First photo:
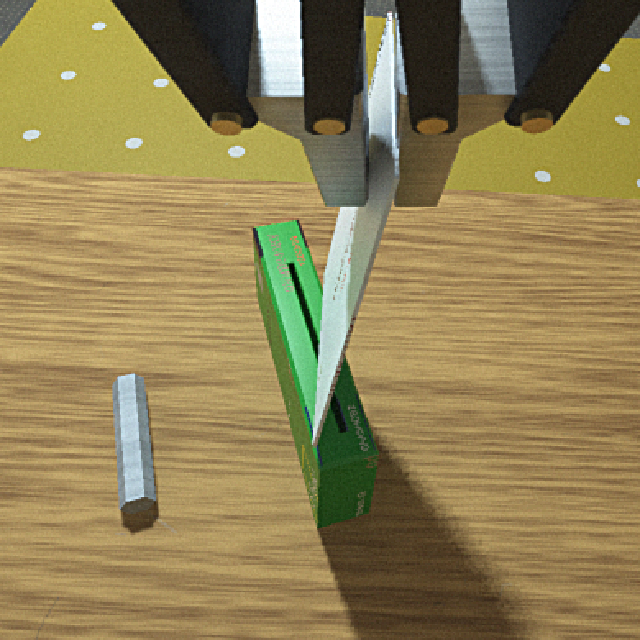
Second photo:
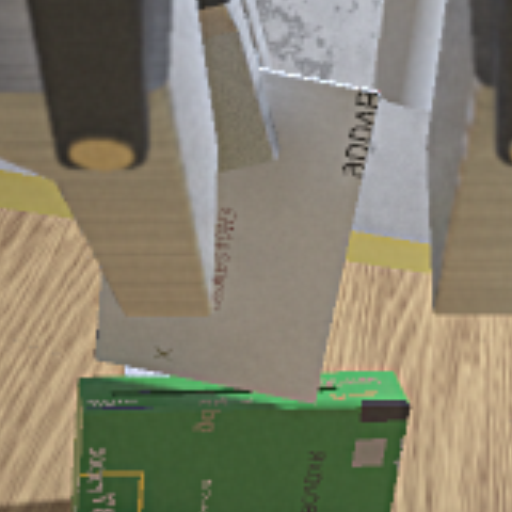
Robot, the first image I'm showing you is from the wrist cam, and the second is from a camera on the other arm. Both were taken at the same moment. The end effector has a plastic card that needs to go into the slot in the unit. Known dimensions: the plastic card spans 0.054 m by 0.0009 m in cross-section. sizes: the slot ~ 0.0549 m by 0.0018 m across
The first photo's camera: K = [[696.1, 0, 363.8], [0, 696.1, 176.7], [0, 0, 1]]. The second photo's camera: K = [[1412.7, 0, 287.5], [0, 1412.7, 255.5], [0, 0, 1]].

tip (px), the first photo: [320, 350]
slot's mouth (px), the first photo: [314, 338]
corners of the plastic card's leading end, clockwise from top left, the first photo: [324, 276], [327, 276], [316, 442], [312, 441]
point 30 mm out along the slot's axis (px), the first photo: [316, 269]
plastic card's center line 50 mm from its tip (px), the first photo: [356, 218]
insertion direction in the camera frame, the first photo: [-0.06, 0.72, 0.69]
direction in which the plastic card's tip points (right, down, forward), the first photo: [-0.20, 0.74, 0.65]
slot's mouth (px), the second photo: [226, 390]
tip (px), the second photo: [204, 381]
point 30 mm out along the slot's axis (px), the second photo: [238, 282]
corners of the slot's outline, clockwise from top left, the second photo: [114, 390], [332, 385], [334, 390], [115, 395]
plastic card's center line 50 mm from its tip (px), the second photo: [229, 210]
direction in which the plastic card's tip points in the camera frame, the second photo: [-0.14, 0.80, 0.58]
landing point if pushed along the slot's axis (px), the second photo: [203, 391]
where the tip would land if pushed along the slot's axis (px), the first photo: [320, 356]
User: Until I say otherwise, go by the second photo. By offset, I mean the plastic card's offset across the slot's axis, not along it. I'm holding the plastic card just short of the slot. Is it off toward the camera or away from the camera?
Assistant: It's off toward the camera.
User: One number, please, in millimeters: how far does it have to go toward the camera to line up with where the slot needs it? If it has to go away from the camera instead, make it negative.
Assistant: -1 mm
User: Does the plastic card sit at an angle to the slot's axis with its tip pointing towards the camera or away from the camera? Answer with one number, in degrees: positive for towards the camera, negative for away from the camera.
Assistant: -8
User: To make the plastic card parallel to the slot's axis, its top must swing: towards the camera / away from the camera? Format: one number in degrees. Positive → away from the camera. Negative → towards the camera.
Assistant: 8
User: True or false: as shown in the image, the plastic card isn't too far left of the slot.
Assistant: False
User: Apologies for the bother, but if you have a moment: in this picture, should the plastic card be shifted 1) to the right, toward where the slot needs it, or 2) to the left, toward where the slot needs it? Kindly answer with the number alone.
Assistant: 1
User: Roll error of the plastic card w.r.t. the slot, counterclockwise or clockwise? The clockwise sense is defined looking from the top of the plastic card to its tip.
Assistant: clockwise
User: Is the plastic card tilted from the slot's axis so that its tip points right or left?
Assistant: left
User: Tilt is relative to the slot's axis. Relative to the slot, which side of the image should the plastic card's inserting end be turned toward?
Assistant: Right
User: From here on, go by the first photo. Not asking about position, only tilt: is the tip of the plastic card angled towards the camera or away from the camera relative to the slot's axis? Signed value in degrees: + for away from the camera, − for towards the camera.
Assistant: -2
